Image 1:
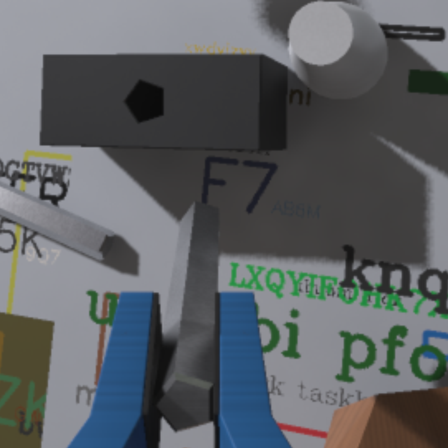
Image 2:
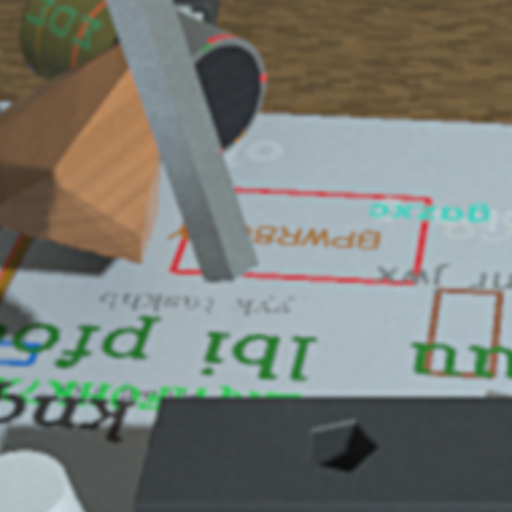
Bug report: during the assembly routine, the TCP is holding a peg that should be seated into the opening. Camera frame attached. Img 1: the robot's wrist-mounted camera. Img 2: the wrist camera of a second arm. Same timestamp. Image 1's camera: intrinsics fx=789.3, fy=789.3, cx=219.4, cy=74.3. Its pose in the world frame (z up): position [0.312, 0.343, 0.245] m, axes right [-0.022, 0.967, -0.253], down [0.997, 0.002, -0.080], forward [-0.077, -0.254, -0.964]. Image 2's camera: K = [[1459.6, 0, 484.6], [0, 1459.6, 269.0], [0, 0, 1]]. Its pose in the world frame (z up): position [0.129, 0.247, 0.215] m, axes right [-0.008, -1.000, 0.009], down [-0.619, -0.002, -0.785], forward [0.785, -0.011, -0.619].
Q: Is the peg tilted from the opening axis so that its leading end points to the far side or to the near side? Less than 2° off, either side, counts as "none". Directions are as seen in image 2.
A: near side

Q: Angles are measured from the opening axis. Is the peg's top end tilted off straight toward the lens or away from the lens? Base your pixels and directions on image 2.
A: Away from the lens, 17 degrees.

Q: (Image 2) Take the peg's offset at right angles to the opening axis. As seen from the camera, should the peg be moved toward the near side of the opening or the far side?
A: near

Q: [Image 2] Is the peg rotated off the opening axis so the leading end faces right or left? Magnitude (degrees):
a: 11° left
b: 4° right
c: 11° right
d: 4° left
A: c

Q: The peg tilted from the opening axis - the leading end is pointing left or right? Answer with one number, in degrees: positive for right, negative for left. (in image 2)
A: 11
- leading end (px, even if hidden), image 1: (202, 219)
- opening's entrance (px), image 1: (145, 101)
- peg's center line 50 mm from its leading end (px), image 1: (193, 313)
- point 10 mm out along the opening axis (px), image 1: (132, 100)
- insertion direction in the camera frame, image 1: [0.25, 0.08, 0.96]
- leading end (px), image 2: (231, 272)
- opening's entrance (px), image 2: (340, 446)
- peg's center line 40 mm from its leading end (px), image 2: (159, 59)
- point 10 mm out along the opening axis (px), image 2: (337, 402)
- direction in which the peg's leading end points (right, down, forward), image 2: [0.23, 0.89, 0.39]
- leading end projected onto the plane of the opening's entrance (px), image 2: (238, 330)
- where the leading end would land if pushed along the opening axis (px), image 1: (216, 214)
